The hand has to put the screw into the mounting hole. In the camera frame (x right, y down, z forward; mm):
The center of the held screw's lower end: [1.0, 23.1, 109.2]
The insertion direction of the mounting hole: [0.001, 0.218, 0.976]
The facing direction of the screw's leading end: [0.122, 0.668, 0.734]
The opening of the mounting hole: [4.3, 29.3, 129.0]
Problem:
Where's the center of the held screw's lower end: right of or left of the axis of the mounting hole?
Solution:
left
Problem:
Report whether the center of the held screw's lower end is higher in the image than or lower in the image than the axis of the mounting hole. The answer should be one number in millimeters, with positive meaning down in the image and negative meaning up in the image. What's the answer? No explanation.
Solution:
-1.8
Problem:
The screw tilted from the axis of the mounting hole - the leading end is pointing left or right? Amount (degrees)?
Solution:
7° right
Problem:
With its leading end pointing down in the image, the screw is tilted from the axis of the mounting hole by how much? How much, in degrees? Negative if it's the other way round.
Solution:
29
